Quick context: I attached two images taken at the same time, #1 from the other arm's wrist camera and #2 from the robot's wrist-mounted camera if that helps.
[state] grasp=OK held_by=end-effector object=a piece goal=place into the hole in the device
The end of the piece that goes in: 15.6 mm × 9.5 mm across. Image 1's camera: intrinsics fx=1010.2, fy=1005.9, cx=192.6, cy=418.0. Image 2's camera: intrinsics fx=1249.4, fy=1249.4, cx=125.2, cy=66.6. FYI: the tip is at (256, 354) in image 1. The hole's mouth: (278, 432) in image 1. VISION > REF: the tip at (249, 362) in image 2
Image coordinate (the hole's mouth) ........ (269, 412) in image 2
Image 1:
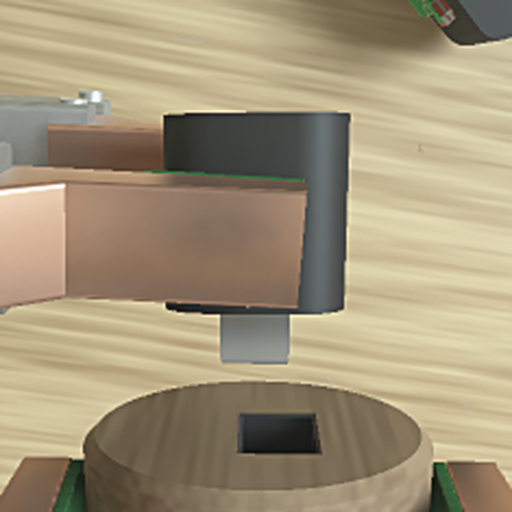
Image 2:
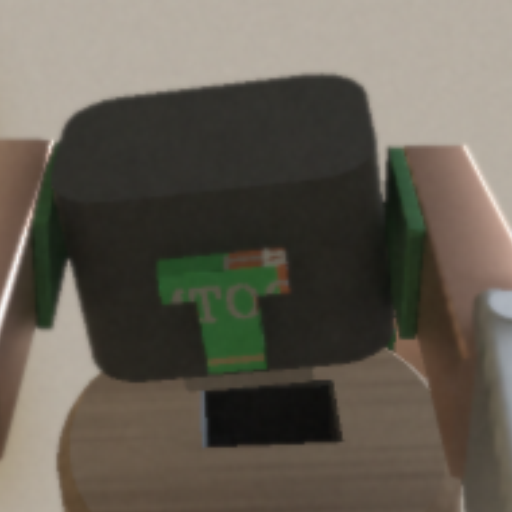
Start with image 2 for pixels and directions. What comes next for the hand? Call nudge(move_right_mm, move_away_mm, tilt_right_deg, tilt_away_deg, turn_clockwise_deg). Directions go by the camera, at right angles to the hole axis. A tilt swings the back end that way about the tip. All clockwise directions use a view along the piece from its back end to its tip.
nudge(2.2, 3.3, 5, 0, -2)

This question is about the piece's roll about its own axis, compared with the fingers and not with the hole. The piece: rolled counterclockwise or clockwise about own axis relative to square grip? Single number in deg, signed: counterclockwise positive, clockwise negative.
0
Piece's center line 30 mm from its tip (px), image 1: (258, 141)
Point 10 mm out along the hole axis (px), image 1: (279, 367)
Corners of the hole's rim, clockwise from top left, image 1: (242, 413), (312, 414), (318, 453), (240, 452)
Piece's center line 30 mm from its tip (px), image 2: (215, 157)
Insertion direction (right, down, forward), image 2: [0.09, 0.89, 0.44]
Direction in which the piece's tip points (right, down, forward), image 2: [0.17, 0.88, 0.43]
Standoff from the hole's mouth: 11.3 mm
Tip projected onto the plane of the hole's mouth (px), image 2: (253, 431)
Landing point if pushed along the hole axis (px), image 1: (256, 427)

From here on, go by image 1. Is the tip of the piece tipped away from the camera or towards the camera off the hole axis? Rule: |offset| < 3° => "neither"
Towards

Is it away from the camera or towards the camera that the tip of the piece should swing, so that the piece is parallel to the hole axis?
Away
